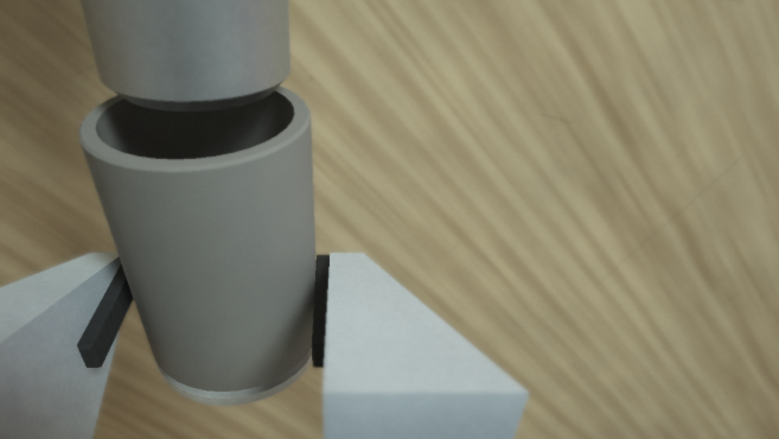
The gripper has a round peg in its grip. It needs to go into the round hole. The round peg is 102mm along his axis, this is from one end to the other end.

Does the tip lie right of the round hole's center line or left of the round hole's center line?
Right

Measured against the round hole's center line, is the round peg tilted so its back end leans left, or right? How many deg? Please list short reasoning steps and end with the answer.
Tip at (200, 84)
10 mm back along its center line: (189, 3)
If it were straight, that would be at (186, 4)
The difference has a component of 2.7 px right
At about 8.0 px/mm, that's 2.7 / 8.0 = 0.3 mm
Its back end leans asin(0.3 / 10) = 2° that way, so its tip points left
Final answer: Right, 2°

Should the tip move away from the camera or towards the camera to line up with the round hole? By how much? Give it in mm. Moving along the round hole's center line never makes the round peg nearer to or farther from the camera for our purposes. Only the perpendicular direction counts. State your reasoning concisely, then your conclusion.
Tip at (200, 84), round hole at (197, 114)
Gap along the axis ≈ 1.8 mm
Pushed straight in, it lands at (202, 97)
Its miss has a component of 17.1 px away from the camera
Scale that way ≈ 2.76 px/mm
Offset = 17.1 / 2.76 = 6.2 mm
Final answer: Towards, 6.2 mm

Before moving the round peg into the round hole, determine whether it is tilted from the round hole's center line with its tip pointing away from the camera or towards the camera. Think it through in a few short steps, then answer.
Tip at (200, 84)
10 mm back along its center line: (189, 3)
If it were straight, that would be at (186, 4)
The difference has a component of 0.5 px away from the camera
At about 1.88 px/mm, that's 0.5 / 1.88 = 0.3 mm
Its back end leans asin(0.3 / 10) = 2° that way, so its tip points towards the camera
Final answer: Towards

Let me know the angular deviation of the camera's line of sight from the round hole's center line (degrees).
68°

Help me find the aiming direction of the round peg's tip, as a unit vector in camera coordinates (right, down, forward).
[-0.02, 0.77, 0.63]
